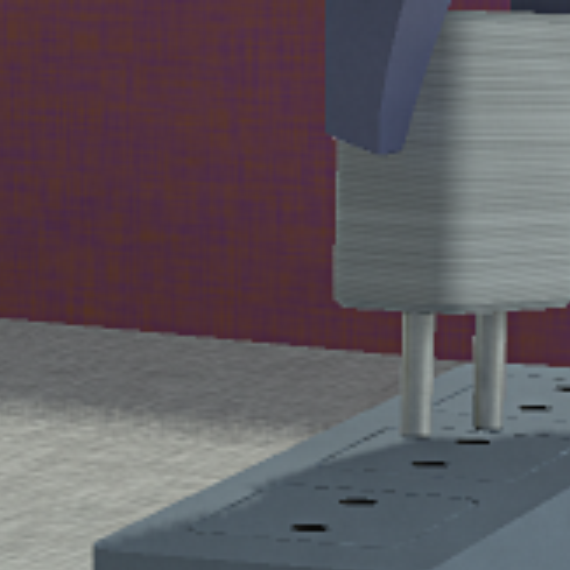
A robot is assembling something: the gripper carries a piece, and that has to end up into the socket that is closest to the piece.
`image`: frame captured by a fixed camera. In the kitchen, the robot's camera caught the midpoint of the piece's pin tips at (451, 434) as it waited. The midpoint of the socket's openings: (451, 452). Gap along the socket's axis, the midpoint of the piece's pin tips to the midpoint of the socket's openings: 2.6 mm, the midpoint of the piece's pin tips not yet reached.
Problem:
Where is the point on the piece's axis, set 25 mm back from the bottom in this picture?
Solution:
(457, 248)

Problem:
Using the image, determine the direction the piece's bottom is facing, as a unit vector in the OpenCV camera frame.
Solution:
[-0.03, 0.98, 0.21]

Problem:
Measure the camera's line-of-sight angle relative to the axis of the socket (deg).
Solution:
80

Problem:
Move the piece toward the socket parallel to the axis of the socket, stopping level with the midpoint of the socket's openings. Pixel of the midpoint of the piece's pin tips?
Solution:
(451, 452)

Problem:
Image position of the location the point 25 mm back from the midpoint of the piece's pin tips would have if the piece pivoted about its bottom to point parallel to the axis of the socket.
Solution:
(455, 249)

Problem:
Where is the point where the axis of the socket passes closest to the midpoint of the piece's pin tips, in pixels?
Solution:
(451, 434)

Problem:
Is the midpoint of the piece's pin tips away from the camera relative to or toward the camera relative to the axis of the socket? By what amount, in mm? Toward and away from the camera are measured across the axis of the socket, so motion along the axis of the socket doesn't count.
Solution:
Hard to tell from this view: probably between 7.0 mm toward and 5.0 mm away. I'd look again from closer, or from another side.

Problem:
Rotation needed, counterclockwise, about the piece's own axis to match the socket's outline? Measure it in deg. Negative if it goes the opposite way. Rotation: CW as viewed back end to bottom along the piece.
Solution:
14

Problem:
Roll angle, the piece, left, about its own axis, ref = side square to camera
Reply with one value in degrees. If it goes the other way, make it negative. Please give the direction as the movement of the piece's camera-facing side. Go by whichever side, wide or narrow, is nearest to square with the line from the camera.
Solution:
31

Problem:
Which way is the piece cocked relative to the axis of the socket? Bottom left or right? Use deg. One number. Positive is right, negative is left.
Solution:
-1

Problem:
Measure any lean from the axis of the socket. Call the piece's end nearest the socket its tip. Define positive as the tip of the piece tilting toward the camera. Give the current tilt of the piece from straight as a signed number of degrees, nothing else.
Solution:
5

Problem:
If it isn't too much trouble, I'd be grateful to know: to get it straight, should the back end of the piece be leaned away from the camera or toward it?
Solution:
Toward
